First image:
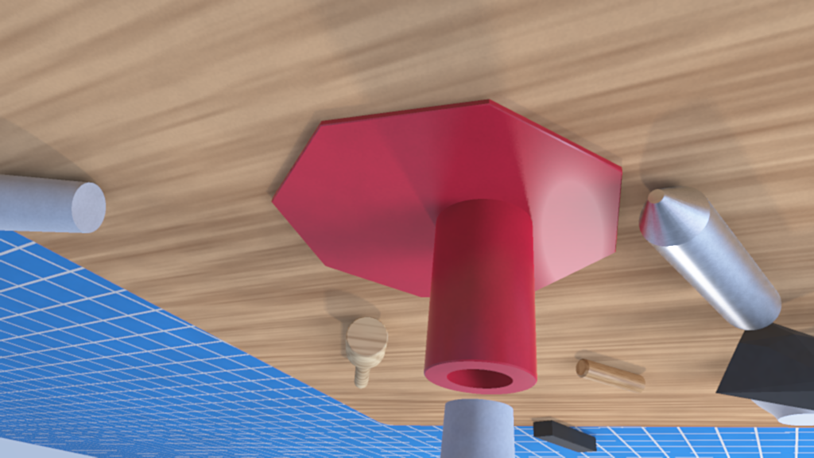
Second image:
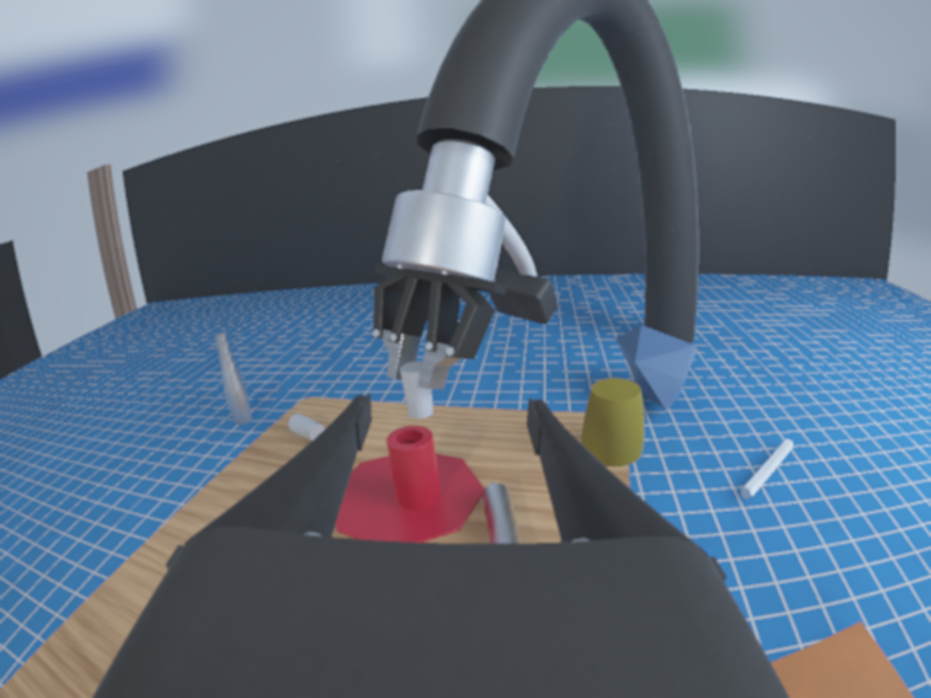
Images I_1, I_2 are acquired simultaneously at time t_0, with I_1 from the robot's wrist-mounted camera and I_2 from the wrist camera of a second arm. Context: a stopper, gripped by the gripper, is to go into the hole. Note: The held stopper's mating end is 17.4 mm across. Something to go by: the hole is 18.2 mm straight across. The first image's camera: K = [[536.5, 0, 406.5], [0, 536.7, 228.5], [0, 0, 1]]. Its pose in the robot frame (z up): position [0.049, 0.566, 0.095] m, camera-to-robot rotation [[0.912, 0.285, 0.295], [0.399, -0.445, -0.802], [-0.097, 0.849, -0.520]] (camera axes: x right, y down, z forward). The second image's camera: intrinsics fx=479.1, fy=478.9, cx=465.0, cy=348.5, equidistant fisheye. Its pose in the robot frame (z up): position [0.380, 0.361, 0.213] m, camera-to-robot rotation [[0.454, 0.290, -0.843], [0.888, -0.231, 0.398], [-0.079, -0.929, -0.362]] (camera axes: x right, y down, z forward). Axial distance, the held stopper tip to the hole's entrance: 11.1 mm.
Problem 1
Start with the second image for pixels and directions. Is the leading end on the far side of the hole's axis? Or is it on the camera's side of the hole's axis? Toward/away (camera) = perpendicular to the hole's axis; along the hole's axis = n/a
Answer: Far side

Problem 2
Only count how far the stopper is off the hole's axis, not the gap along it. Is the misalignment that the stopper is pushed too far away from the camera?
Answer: Yes

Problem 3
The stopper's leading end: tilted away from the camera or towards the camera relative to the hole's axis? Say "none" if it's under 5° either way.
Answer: none

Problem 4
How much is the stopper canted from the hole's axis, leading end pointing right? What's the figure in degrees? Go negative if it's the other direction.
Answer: 0

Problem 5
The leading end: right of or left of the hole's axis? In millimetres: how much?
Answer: Right, 9.7 mm

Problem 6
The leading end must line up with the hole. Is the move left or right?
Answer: Left
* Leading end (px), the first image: [478, 407]
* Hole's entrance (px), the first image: [479, 379]
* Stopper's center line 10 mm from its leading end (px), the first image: [477, 451]
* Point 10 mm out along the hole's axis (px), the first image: [478, 416]
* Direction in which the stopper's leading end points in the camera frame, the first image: [0.10, -0.85, 0.52]
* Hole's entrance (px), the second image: [409, 437]
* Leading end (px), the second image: [420, 412]
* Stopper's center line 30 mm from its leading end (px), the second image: [415, 371]
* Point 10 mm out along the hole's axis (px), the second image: [407, 423]
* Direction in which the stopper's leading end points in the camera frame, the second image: [0.08, 0.93, 0.36]
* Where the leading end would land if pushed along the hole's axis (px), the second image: [422, 426]
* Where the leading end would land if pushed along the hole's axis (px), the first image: [479, 362]
